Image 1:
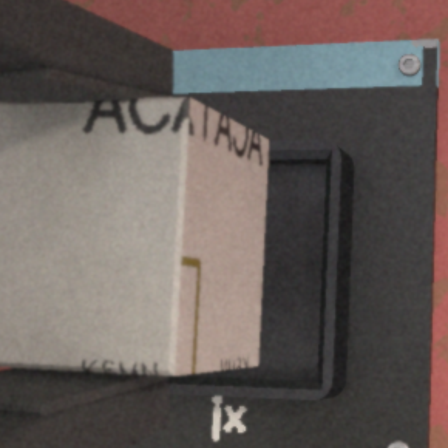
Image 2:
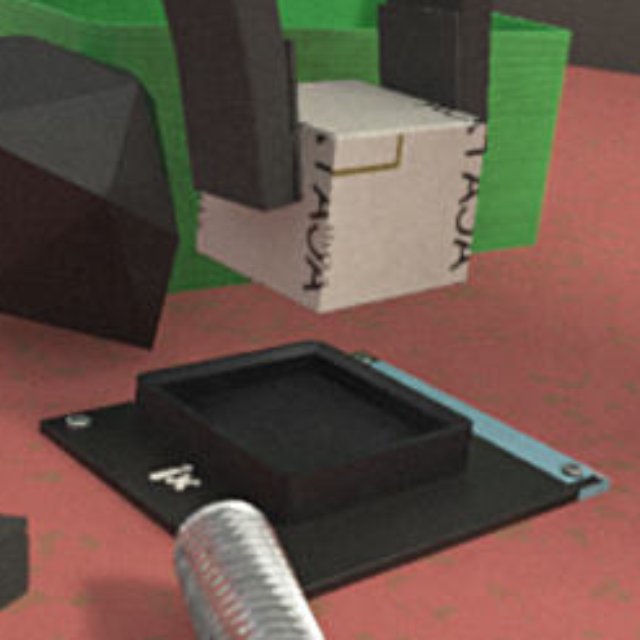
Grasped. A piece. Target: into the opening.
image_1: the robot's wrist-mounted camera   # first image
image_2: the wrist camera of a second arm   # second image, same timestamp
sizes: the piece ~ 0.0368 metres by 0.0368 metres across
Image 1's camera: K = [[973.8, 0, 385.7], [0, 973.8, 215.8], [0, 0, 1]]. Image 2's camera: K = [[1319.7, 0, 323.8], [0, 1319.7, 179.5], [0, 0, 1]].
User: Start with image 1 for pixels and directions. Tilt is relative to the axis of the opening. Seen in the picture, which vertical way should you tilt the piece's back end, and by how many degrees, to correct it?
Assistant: Up, 2°
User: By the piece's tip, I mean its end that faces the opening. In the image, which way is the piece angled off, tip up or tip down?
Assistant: Tip up
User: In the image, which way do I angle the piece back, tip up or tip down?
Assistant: Tip down
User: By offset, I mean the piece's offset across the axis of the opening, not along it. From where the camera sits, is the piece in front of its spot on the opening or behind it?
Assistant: in front
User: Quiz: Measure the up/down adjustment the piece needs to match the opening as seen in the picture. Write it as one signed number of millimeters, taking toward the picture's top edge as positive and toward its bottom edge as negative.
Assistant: -1 mm
